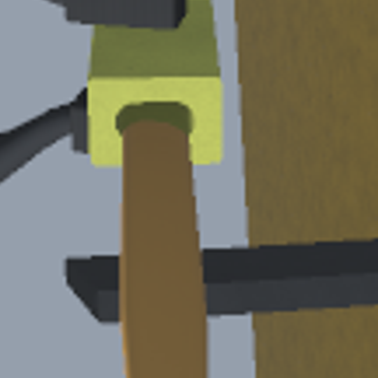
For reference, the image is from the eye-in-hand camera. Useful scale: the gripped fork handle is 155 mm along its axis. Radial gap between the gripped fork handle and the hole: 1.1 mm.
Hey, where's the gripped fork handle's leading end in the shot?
(155, 129)
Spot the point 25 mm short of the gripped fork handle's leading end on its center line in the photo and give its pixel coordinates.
(158, 200)
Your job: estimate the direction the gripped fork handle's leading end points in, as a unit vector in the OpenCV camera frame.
[0.02, -0.30, 0.95]
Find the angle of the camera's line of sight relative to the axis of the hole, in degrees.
26
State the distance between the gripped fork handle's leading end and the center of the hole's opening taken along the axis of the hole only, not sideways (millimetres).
1.3
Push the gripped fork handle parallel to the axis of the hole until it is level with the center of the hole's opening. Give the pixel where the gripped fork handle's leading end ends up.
(155, 126)
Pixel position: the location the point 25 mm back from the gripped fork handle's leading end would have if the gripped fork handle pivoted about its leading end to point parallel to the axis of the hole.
(155, 206)
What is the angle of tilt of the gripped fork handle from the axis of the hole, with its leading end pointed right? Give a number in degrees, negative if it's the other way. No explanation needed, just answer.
-1
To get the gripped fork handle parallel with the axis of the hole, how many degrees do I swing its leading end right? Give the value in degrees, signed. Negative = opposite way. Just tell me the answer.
1
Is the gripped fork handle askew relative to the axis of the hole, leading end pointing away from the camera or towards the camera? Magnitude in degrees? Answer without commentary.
2° away
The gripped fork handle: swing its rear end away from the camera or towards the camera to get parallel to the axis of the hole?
away
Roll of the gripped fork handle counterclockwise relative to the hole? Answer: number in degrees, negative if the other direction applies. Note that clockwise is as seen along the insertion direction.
-11
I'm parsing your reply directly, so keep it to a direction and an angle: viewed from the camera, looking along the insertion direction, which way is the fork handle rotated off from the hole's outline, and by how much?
clockwise 11°
